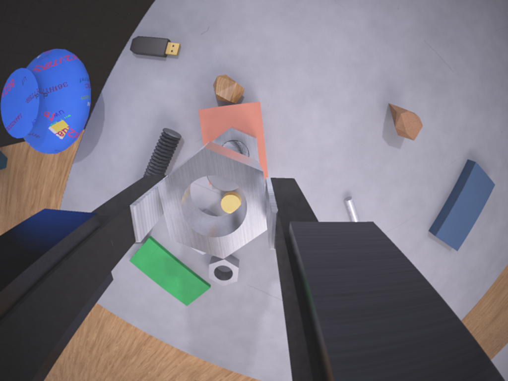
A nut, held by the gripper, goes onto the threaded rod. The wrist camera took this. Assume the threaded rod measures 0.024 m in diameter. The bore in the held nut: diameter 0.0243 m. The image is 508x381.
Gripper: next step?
Tilt the nut's rear end 4° left, pivoting on its leading end. Then guide it straight on.
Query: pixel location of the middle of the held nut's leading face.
(217, 191)
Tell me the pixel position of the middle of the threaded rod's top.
(225, 172)
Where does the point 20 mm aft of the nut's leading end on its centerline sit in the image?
(213, 207)
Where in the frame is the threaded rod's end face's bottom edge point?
(226, 190)
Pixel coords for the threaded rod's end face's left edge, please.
(207, 172)
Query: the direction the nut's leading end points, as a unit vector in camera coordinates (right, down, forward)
[-0.06, -0.30, 0.95]
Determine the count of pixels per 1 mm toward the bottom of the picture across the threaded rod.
1.7
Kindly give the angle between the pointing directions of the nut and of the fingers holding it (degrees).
4°
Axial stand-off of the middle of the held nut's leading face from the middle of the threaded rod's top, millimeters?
Unclear when looking along the axis: probably 31 to 47 mm. A side view would settle it.
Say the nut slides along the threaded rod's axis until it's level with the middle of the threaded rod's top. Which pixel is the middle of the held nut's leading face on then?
(225, 172)
